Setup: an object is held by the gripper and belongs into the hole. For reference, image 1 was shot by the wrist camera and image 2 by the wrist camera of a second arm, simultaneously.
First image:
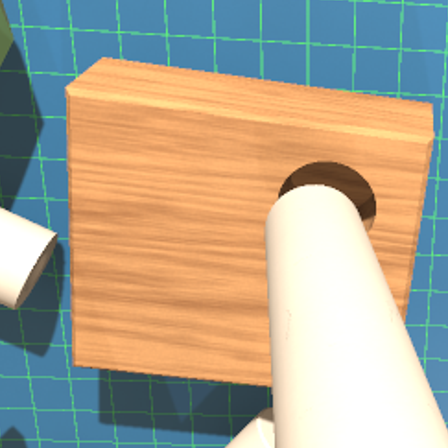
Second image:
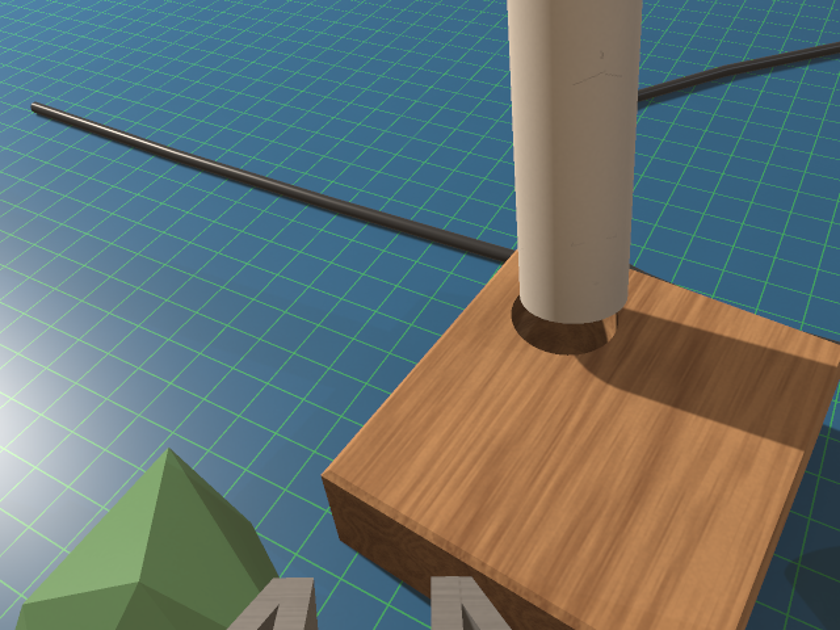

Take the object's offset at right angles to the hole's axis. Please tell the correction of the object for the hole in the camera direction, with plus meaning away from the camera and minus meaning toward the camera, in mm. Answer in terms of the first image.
-2.4 mm
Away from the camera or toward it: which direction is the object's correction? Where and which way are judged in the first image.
Toward the camera.
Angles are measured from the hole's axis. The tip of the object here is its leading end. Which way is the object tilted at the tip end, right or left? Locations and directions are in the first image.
Left
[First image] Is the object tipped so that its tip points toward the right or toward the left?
Its tip points toward the left.
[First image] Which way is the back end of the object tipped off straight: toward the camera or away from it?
The back end is tipped toward the camera.
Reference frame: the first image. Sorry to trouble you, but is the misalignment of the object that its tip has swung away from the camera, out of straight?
Yes
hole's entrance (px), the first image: [327, 207]
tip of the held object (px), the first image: [313, 231]
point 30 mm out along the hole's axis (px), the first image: [313, 268]
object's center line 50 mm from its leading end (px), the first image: [333, 318]
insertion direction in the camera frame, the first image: [-0.04, -0.42, 0.91]
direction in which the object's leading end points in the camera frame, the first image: [-0.22, -0.28, 0.94]
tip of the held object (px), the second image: [573, 294]
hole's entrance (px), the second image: [564, 315]
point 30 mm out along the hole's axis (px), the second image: [576, 203]
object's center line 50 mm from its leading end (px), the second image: [573, 39]
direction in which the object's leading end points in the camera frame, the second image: [0.11, 0.83, 0.54]
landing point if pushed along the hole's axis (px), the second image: [569, 324]
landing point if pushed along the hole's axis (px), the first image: [317, 214]
